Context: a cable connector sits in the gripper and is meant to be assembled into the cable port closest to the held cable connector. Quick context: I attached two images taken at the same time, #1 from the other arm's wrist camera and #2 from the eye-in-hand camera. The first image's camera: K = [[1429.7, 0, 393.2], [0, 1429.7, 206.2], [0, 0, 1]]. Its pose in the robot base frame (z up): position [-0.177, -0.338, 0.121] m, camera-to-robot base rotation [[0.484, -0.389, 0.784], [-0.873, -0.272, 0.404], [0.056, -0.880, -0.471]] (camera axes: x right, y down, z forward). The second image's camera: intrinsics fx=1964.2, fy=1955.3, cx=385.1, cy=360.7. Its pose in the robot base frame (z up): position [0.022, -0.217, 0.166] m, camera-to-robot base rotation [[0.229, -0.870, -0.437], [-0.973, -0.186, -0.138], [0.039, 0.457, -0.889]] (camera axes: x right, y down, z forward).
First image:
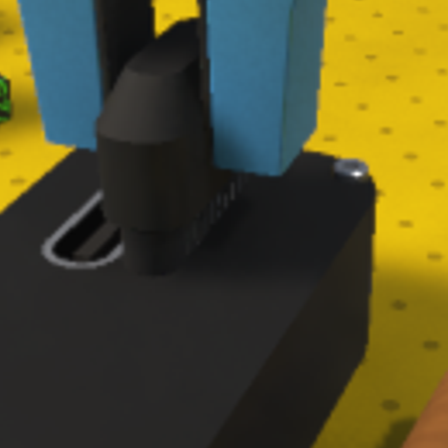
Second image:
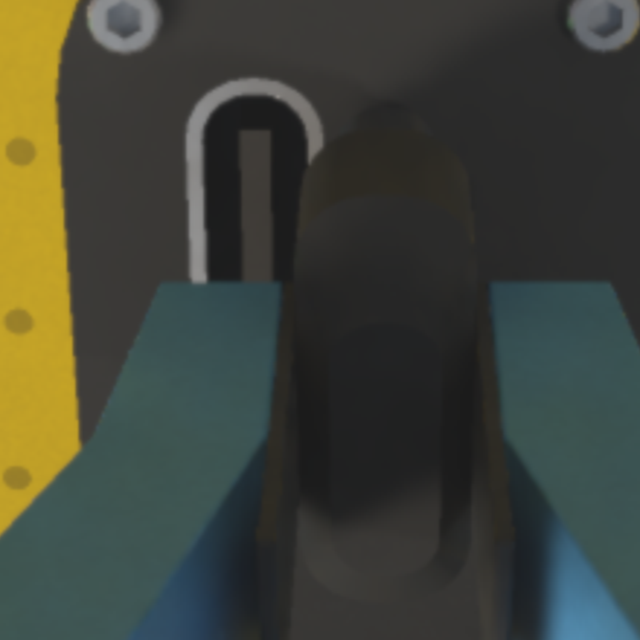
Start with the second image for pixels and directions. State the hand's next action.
Swing the cable connector's rear end 2 degrees to the right, pivoting on its leading end. Move the cable connector 10.0 mm to the left and 0.7 mm toward the viewer. Then slide it straight in.
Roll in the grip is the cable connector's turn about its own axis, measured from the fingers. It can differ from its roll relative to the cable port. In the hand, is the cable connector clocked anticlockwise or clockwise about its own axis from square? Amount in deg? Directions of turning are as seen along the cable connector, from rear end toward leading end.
0 degrees
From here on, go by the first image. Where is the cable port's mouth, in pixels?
(123, 208)
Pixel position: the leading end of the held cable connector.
(189, 220)
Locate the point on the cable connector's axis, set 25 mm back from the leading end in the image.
(178, 47)
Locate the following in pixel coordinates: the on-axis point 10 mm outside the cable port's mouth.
(120, 142)
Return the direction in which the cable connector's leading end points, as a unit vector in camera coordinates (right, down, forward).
[-0.01, 0.88, 0.48]
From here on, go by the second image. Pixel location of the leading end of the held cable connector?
(385, 288)
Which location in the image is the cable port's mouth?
(257, 280)
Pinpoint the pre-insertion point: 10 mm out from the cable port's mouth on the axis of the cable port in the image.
(255, 337)
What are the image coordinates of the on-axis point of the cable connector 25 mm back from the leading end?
(385, 451)
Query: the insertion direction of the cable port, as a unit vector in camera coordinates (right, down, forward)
[-0.04, -0.46, 0.89]
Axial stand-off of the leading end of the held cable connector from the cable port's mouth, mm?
0.5 mm
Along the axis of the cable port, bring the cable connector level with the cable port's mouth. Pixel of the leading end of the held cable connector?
(385, 285)
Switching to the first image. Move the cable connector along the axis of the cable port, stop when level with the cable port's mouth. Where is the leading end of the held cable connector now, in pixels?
(189, 223)
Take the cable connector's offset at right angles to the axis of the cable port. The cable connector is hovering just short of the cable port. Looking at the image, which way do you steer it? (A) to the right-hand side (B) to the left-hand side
B
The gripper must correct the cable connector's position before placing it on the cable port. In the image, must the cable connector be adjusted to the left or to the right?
To the left
